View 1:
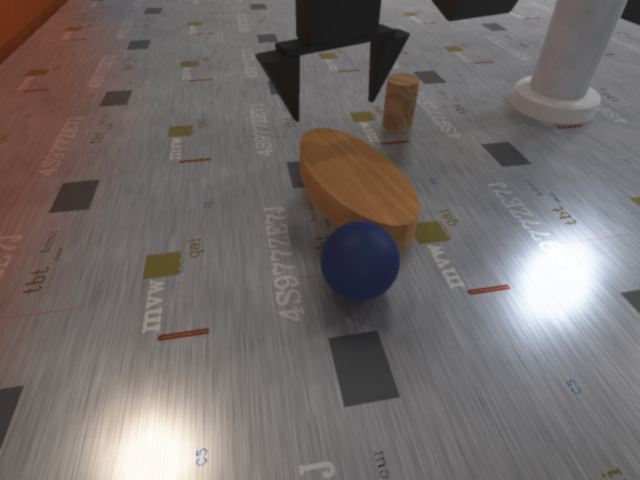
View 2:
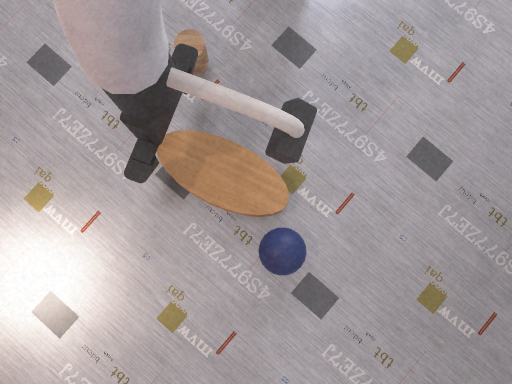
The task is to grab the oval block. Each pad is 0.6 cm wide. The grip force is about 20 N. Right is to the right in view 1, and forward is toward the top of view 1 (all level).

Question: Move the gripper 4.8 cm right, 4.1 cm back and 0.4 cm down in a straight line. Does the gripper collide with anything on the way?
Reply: No
